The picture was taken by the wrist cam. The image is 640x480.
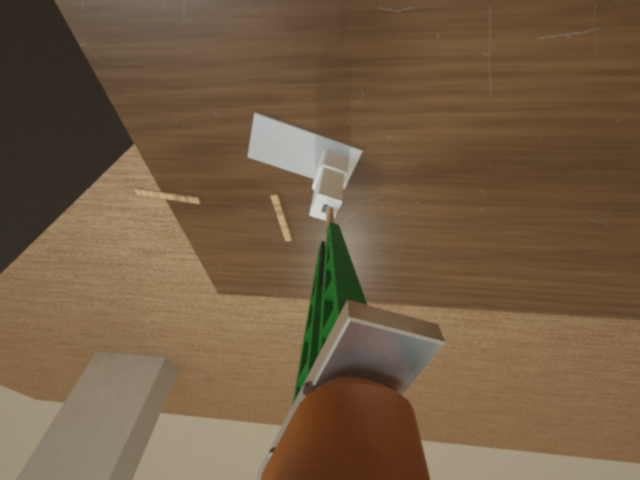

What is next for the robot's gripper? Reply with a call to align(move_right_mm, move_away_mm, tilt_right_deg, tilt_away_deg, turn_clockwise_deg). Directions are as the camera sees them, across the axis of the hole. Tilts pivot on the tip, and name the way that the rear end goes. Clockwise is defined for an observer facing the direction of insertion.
align(-3.2, -0.6, -4, 16, -1)
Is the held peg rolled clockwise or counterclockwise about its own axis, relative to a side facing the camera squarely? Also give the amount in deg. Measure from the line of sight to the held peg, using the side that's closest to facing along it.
Hard to tell from this view: somewhere between 26.0 degrees clockwise and 3.0 degrees counterclockwise. A closer look or another angle would help.
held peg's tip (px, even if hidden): (329, 211)
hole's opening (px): (325, 208)
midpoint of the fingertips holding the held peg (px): (328, 236)
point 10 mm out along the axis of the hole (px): (323, 219)
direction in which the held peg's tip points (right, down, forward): [0.00, -0.50, 0.86]
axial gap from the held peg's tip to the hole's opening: 1 mm
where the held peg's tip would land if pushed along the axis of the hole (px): (329, 210)
